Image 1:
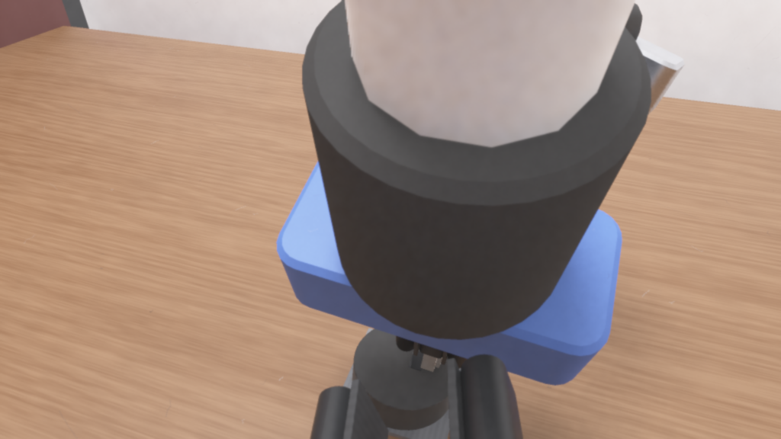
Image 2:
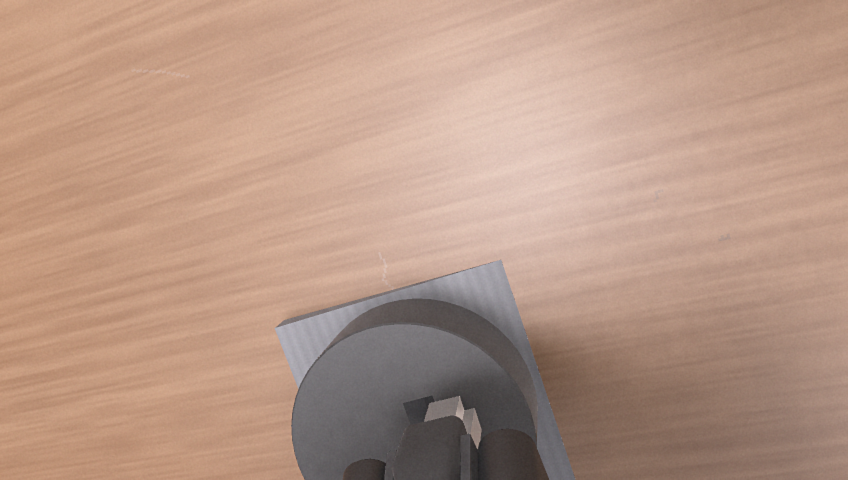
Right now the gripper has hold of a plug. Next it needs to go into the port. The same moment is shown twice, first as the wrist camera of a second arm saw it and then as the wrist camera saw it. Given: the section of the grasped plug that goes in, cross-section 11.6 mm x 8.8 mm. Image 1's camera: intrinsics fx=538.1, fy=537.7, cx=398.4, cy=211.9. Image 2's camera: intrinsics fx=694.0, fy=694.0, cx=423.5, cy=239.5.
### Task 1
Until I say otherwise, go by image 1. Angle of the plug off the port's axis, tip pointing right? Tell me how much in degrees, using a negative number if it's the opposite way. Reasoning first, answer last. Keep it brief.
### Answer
Tip at x=429, y=361
10 mm back along its center line: x=432, y=348
If it were straight, that would be at x=432, y=348
The difference has a component of 0.5 px right
At about 2.02 px/mm, that's 0.5 / 2.02 = 0.2 mm
Its tail end leans asin(0.2 / 10) = 1° that way, so its tip points left
Final answer: -1

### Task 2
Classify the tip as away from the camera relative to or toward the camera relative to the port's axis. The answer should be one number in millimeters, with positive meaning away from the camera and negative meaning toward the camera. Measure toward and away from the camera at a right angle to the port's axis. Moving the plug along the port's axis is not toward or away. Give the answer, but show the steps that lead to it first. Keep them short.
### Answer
Image 1: tip at x=429, y=361, port at x=417, y=360
Image 2: tip at x=452, y=424, port at x=426, y=424
Let g be the gap along the axis, d the offset away from image 1's camera, and s the offset to the right in image 1
s ≈ 6.3 mm
In image 1 it looks 0.9 mm out along the axis: 0.62 g + 0.79 d - 0.01 s = 0.9
In image 2 it looks -1.9 mm out along the axis: 0.47 g - 0.65 d - 0.59 s = -1.9
Solving: g = 2.7 mm, d = -0.9 mm
Final answer: -0.9

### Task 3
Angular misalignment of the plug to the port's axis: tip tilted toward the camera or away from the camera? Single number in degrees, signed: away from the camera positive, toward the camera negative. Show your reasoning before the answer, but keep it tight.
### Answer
If it were straight, the plug would be seen about 38° from end-on
It's seen about 37° from end-on
Its tail end leans 38 - 37 = 1° toward the camera, so its tip points away from the camera
Final answer: 1

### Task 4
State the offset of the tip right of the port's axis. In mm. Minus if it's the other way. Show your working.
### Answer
Tip at x=429, y=361, port at x=417, y=360
Gap along the axis ≈ 2.6 mm
Pushed straight in, it lands at x=429, y=364
Its miss has a component of 12.2 px right
Scale that way ≈ 1.96 px/mm
Offset = 12.2 / 1.96 = 6.2 mm
Final answer: 6.2
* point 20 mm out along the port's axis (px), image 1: x=422, y=334
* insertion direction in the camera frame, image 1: [-0.10, 0.79, 0.60]
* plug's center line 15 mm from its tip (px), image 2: x=445, y=461
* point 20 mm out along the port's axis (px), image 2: x=408, y=473
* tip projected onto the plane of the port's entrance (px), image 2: x=454, y=418

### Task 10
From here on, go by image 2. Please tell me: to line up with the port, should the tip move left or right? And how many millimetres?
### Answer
5.3 mm left

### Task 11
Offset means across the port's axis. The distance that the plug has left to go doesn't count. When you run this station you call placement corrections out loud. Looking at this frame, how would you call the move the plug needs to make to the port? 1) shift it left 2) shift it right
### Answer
1
